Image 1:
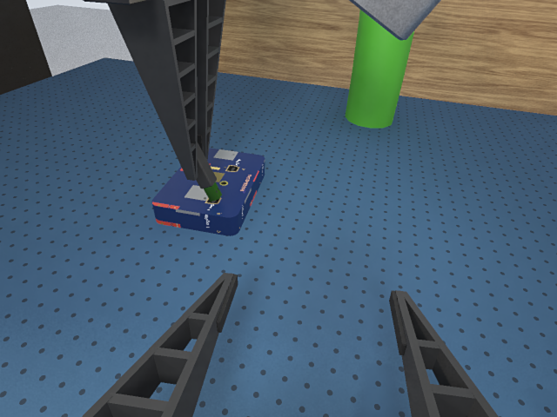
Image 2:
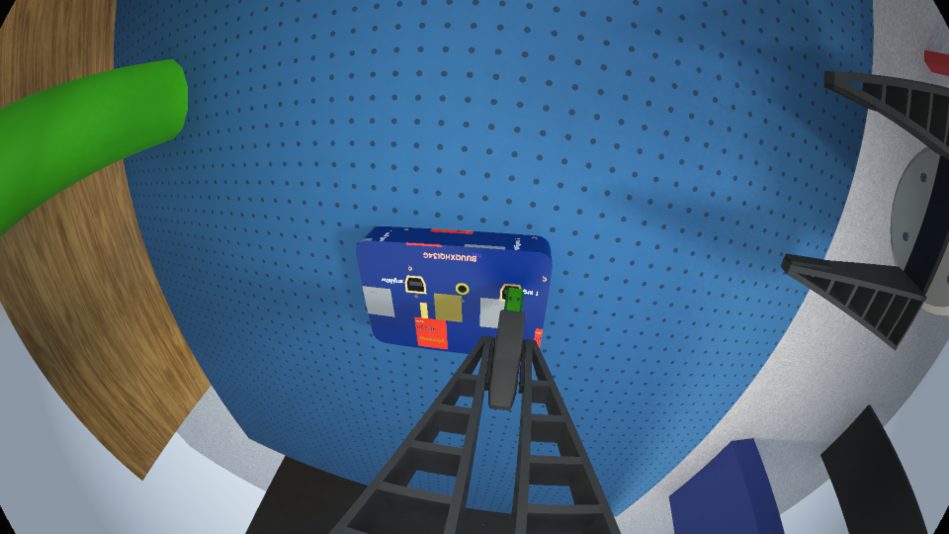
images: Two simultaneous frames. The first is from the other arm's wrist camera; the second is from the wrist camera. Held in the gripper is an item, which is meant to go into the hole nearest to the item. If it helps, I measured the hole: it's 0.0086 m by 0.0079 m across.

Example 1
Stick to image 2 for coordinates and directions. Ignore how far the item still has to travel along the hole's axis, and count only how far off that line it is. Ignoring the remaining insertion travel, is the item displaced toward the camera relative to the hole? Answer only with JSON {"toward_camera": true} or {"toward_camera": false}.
{"toward_camera": true}
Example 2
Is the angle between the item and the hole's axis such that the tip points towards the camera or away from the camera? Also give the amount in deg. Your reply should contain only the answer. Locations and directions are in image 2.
towards, 25.0°
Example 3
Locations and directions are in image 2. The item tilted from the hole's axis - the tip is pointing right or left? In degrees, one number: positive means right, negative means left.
+1.9
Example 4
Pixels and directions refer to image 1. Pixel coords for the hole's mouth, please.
(213, 199)
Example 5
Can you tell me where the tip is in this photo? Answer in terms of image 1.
(216, 197)
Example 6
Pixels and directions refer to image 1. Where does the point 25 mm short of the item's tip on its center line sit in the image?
(200, 168)
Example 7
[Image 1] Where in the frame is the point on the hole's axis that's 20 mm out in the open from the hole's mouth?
(211, 177)
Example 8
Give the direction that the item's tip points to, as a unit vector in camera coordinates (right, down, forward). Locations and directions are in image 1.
[0.37, 0.81, 0.46]
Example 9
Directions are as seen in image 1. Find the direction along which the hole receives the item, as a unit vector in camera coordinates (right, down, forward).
[-0.04, 0.80, 0.60]
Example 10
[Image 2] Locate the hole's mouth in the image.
(511, 293)
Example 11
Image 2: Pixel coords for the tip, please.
(515, 292)
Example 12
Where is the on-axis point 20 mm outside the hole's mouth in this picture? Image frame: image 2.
(508, 320)
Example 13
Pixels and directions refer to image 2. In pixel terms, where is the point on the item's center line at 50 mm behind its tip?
(500, 401)
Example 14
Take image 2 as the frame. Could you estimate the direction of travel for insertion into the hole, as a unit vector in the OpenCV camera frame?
[0.14, -0.50, 0.86]
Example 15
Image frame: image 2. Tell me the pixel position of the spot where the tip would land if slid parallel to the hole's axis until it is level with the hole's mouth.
(515, 287)
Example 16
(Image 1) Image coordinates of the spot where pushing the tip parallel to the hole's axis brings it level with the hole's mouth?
(217, 201)
